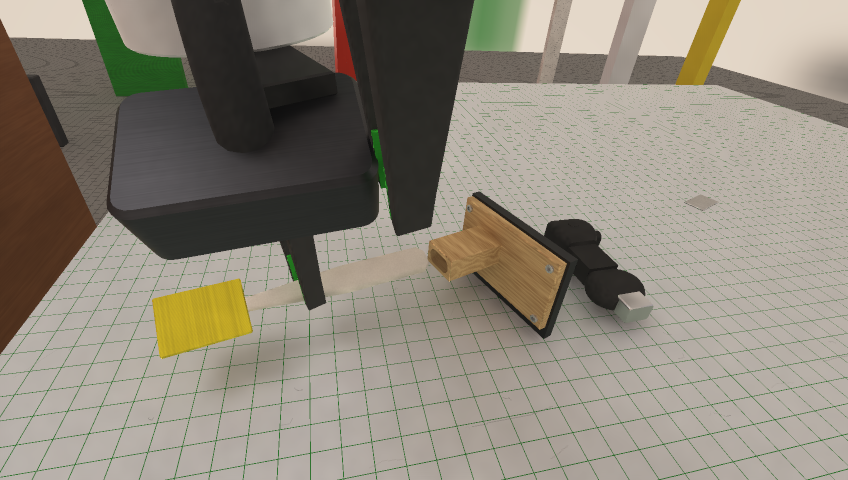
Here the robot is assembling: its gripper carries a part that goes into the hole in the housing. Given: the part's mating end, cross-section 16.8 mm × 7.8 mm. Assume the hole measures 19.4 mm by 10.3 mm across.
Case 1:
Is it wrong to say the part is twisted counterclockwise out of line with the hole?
Yes
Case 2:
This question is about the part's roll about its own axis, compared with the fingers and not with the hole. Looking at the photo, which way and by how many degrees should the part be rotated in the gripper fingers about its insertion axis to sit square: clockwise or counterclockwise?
counterclockwise, 24.5°
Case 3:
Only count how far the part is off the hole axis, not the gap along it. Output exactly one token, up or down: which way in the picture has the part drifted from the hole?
up
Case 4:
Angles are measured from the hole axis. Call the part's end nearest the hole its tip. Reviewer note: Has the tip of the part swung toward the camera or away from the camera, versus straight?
The tip has swung 2.8° toward the camera.
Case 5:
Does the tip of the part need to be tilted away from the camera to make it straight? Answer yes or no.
yes
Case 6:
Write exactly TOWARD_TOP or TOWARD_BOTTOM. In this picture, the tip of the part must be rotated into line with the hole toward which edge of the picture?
TOWARD_TOP
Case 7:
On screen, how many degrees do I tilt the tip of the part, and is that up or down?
3.2°, up
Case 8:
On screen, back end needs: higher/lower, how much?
Lower, 3.2°
